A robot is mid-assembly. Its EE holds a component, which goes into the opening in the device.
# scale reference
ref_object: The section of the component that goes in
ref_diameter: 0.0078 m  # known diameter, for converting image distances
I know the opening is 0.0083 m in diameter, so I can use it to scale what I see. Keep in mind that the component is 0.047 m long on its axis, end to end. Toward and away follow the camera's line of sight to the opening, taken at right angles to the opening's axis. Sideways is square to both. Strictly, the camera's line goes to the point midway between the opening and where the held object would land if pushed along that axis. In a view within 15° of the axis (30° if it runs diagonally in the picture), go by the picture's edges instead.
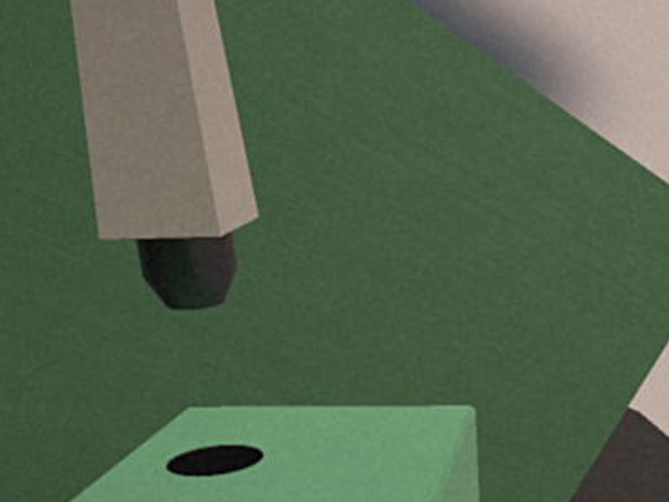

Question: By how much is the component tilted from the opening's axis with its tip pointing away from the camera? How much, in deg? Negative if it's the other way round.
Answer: +1

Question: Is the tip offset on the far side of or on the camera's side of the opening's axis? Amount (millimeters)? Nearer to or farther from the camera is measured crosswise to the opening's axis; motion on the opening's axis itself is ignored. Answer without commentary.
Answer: 0.1 mm to the camera's side
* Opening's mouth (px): [215, 459]
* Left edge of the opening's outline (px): [167, 466]
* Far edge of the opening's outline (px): [213, 445]
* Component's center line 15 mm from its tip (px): [167, 132]
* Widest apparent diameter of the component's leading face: 59 px
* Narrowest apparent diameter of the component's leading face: 12 px
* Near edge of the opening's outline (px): [217, 475]

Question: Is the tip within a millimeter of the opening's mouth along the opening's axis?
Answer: No
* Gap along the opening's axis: 15.1 mm
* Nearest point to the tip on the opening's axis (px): [196, 303]
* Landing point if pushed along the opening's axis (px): [215, 460]
